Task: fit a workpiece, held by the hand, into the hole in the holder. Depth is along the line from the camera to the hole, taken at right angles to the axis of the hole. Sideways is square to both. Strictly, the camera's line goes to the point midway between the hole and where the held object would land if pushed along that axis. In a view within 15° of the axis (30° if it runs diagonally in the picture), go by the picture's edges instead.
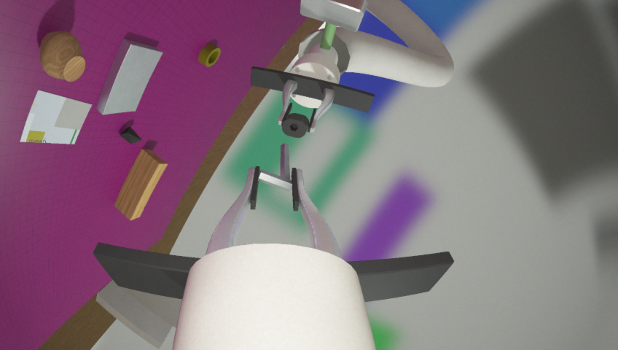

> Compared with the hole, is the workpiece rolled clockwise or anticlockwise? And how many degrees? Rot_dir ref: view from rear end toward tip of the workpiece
Can't tell exactly from this view: probably between 22° clockwise and 10° anticlockwise. I'd look again from closer, or from another side.
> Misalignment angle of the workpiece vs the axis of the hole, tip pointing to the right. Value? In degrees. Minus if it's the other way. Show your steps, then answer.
Tip at [284, 146]
30 mm back along its center line: [285, 171]
If it were straight, that would be at [273, 168]
The difference has a component of 11.6 px to the right
At about 1.74 px/mm, that's 11.6 / 1.74 = 6.7 mm
Its rear end leans asin(6.7 / 30) = 13° that way, so its tip points to the left
Answer: -13
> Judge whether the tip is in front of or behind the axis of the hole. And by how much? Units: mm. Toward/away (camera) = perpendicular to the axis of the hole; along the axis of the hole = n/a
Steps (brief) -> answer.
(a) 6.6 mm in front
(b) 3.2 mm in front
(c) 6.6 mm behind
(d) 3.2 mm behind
Tip at [284, 146], hole at [293, 127]
Gap along the axis ≈ 31.2 mm
Pushed straight in, it lands at [293, 131]
Its miss has a component of 3.7 px away from the viewer
Scale that way ≈ 1.16 px/mm
Offset = 3.7 / 1.16 = 3.2 mm
Answer: d
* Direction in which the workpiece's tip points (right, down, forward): [-0.08, -0.57, 0.82]
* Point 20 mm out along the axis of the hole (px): [288, 136]
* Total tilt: 13°
